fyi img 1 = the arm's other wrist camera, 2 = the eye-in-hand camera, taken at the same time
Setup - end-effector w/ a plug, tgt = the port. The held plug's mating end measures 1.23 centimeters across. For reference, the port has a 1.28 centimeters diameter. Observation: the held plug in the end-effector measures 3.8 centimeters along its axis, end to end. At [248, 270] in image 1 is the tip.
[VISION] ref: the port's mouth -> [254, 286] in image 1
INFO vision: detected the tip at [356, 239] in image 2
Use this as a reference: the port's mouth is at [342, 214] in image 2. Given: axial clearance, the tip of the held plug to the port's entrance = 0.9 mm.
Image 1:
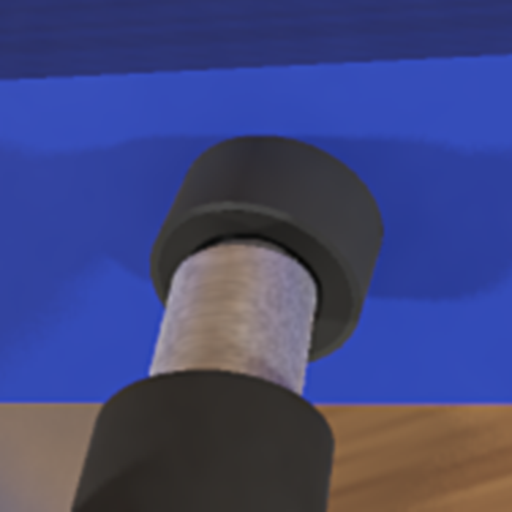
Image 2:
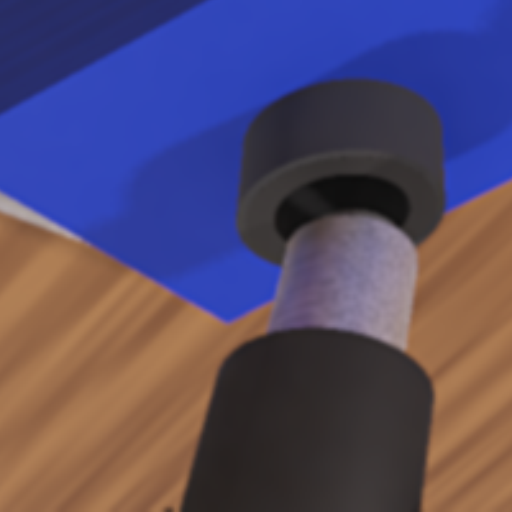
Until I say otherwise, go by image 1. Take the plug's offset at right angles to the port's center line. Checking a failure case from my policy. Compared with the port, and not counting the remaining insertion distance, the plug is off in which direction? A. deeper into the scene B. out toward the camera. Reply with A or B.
B
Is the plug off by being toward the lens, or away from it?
Toward the lens, 2.8 mm.
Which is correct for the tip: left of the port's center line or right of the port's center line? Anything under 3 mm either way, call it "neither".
neither
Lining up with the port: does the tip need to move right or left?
right
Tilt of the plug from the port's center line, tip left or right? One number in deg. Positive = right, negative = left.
-10
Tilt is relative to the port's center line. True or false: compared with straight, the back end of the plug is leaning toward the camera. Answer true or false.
false
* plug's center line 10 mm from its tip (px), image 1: [225, 387]
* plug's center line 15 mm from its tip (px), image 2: [323, 404]
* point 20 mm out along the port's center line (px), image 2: [338, 447]
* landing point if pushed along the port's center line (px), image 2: [356, 229]
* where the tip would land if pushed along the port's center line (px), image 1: [252, 261]
